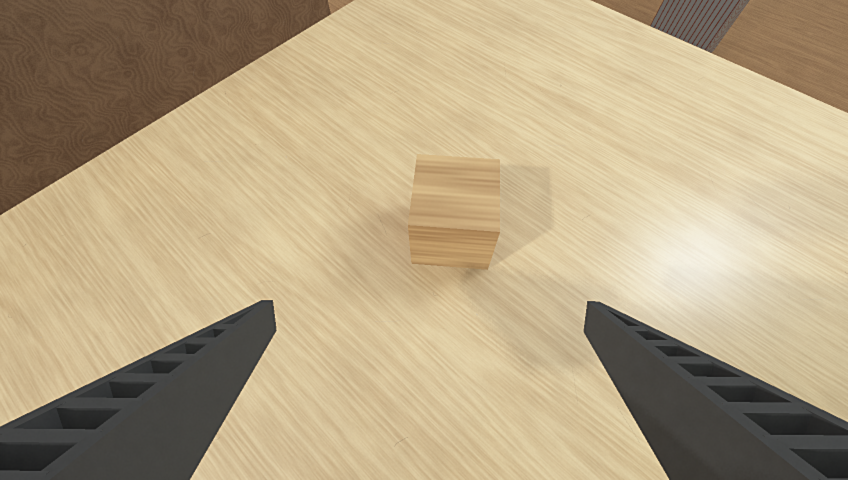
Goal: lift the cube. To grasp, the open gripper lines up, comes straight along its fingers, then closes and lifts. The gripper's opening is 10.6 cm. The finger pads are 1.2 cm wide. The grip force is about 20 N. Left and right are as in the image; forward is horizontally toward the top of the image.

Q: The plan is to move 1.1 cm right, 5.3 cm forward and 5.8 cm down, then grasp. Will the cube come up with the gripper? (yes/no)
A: no
